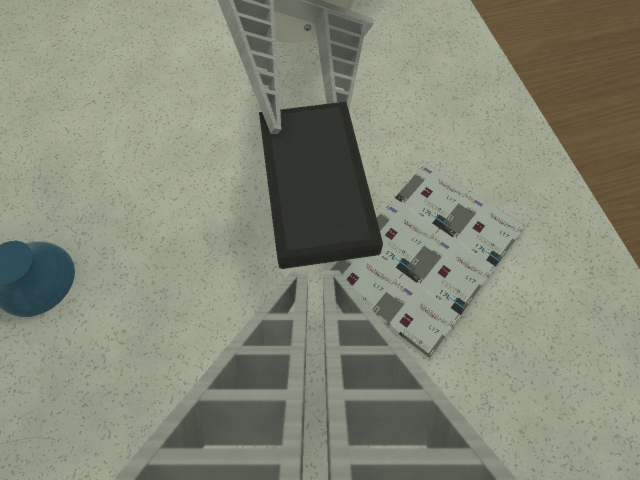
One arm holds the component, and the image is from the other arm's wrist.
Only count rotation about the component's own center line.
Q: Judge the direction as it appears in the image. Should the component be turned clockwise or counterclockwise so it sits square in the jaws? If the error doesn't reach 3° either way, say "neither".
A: Clockwise
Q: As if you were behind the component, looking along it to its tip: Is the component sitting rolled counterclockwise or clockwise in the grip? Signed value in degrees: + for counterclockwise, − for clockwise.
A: -26
